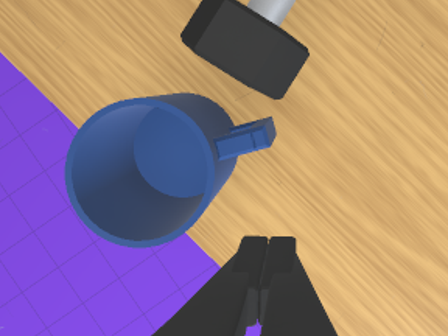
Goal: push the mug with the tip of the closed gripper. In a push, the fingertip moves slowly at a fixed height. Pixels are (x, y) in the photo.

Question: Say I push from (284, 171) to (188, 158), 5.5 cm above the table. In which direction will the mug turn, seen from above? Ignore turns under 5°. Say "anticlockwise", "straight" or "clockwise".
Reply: straight
